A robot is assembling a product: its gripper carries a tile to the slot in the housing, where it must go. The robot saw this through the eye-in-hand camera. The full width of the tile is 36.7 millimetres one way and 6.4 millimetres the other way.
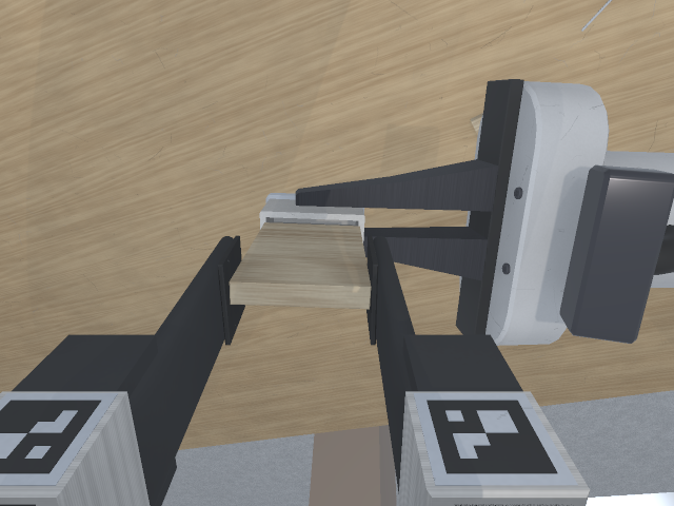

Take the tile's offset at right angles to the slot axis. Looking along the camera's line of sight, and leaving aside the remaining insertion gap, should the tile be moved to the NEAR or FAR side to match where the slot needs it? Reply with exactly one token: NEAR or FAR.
FAR
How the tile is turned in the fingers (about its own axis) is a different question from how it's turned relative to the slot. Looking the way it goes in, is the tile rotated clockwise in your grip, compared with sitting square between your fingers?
Yes
